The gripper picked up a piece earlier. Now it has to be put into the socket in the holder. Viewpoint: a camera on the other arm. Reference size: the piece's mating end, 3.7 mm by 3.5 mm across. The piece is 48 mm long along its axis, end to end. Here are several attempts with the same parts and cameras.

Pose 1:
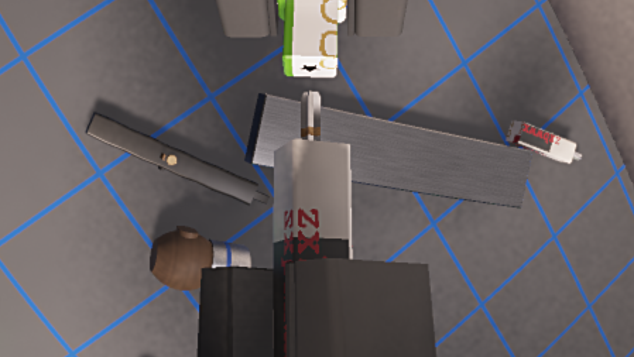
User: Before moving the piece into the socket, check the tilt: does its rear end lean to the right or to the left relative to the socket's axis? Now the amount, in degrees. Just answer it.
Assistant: right, 2°

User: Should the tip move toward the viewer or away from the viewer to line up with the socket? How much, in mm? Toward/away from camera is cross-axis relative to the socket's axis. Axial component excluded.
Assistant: toward, 5.6 mm

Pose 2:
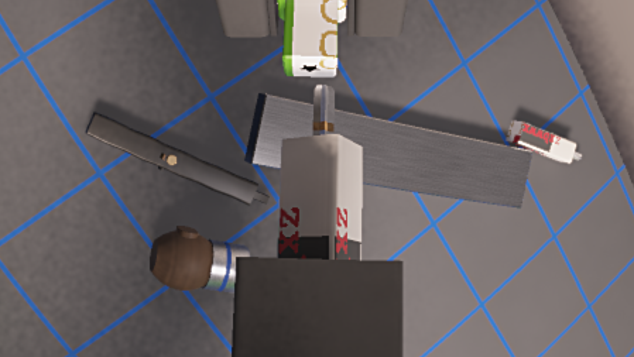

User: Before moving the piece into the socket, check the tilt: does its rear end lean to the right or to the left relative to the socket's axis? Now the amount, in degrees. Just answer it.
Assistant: 0°

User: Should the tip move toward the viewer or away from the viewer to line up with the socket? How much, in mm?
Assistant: toward, 1.0 mm

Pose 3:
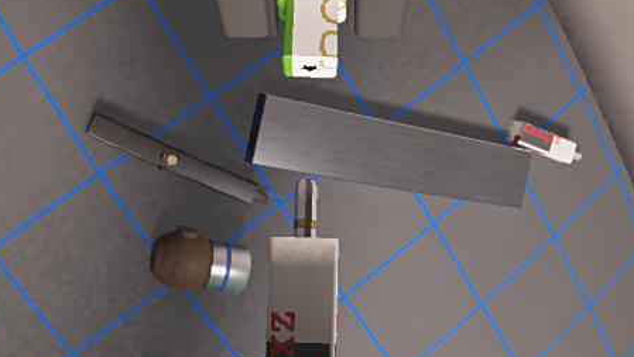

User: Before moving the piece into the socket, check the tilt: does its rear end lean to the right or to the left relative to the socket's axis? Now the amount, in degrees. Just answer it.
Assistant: 0°

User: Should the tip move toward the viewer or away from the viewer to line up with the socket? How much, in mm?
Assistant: 0.0 mm

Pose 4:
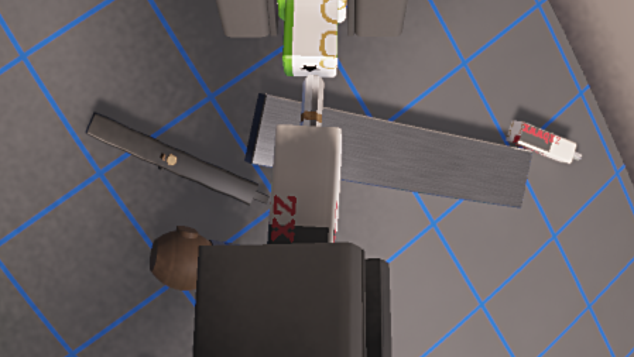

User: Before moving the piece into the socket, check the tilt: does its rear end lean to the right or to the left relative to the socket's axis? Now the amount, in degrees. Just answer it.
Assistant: left, 2°

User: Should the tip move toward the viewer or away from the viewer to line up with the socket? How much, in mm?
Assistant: toward, 1.0 mm

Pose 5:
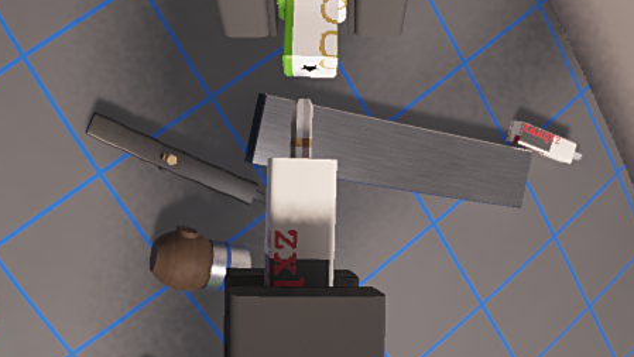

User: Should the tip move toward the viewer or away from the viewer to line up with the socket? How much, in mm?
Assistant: toward, 0.1 mm

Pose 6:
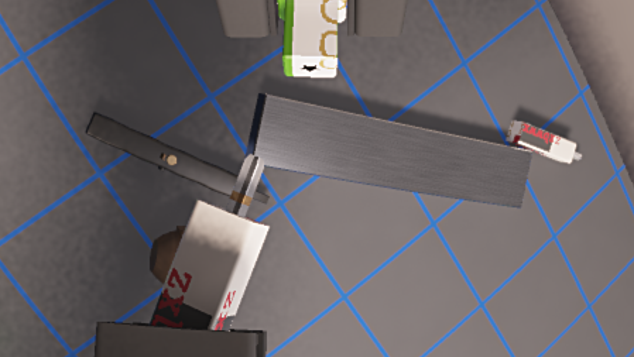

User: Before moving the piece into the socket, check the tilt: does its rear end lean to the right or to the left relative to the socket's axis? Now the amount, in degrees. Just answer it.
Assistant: left, 19°

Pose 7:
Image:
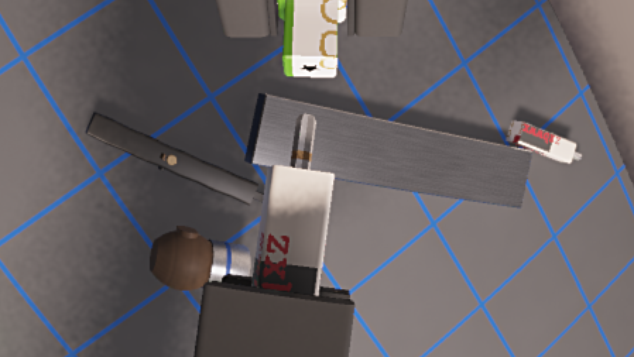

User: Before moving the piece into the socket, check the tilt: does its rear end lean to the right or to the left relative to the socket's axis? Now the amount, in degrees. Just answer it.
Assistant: left, 6°

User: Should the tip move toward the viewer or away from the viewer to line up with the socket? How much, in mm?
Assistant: toward, 6.8 mm

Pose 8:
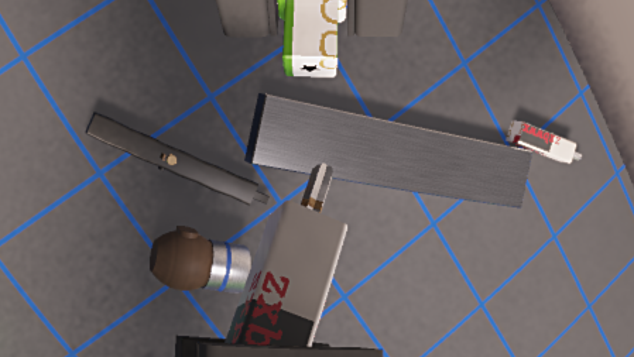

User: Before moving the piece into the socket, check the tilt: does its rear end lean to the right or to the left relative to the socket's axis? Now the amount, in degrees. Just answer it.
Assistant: left, 15°

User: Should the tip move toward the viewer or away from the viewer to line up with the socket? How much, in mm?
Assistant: away, 0.2 mm
